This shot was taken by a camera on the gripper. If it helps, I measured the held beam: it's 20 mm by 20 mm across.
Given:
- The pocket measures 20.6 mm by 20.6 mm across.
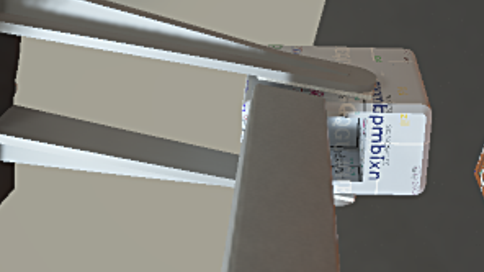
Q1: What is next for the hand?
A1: Swing the held beam's rear end 5° to the far side, pivoting on its leading end. Turn it 11° counterclockwise, as seen from its rear end. Shift the held beam 13 mm right and 13 mm to the far side. Then slide it straight in.
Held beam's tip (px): x=283, y=124
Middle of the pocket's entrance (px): x=329, y=149
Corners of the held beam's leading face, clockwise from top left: x=254, y=82, x=327, y=98, x=310, y=165, x=239, y=150
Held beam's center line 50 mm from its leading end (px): x=279, y=200
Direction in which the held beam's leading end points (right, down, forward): [0.04, -0.31, 0.95]
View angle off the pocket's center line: 26°
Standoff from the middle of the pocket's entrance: 11 mm
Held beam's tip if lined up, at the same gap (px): x=330, y=167
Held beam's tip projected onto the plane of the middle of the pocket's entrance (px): x=283, y=107
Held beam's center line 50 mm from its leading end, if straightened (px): x=278, y=217
